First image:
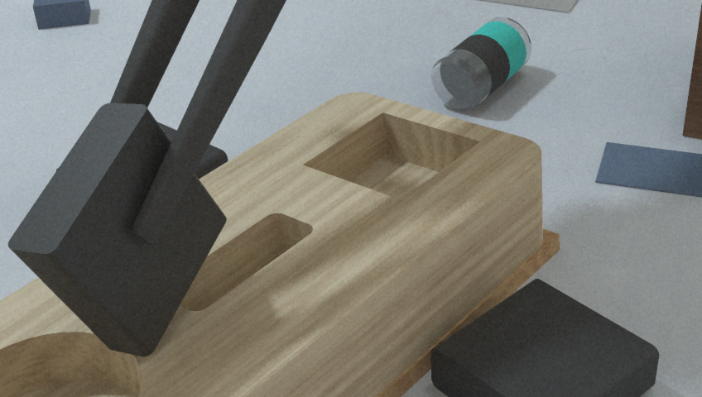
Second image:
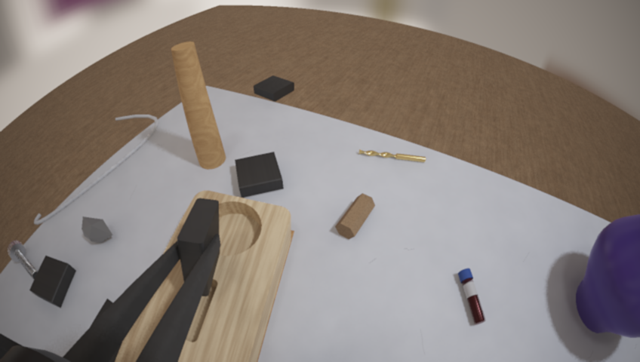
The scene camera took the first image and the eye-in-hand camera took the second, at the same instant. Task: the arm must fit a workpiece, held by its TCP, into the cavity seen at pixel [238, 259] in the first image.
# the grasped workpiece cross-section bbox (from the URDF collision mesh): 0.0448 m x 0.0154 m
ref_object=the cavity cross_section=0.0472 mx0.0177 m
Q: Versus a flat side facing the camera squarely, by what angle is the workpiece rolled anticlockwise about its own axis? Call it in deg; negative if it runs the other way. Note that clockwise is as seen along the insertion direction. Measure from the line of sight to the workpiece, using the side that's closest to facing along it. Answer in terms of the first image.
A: 30
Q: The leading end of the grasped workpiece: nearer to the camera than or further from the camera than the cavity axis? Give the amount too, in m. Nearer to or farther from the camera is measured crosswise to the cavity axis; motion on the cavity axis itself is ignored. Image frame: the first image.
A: nearer, 0.0149 m
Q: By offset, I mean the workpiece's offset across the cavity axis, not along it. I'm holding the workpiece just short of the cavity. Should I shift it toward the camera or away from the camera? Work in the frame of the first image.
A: I should shift it away from the camera.
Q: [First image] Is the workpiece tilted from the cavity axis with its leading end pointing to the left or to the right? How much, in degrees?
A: right, 18°
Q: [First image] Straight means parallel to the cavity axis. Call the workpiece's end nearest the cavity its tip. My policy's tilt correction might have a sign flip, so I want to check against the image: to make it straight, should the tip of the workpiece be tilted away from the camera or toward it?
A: The tip should be tilted toward the camera.
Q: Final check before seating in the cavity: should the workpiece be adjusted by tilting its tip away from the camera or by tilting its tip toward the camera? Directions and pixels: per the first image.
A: It should be adjusted by tilting its tip 11° toward the camera.
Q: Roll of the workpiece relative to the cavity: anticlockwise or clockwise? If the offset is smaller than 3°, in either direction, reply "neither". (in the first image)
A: anticlockwise
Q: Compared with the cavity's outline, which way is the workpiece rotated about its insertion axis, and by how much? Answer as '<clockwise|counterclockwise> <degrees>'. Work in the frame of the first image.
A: counterclockwise 13
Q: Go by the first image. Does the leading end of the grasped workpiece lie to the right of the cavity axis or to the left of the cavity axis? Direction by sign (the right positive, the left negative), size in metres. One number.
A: -0.0194
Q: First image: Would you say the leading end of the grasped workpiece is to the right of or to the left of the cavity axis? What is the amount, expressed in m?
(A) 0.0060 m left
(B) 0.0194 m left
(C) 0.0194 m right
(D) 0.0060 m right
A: B
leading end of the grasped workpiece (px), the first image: (168, 280)
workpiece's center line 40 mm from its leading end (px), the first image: (86, 182)
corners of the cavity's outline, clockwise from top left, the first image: (153, 292), (274, 210), (318, 228), (197, 314)
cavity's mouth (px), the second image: (195, 307)
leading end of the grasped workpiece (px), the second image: (203, 270)
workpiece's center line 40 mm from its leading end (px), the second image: (199, 222)
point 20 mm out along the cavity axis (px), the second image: (186, 296)
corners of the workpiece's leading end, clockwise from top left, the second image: (200, 248), (220, 250), (208, 297), (184, 293)
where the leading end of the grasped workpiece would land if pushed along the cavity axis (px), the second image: (206, 275)
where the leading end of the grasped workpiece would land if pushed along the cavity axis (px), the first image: (175, 306)
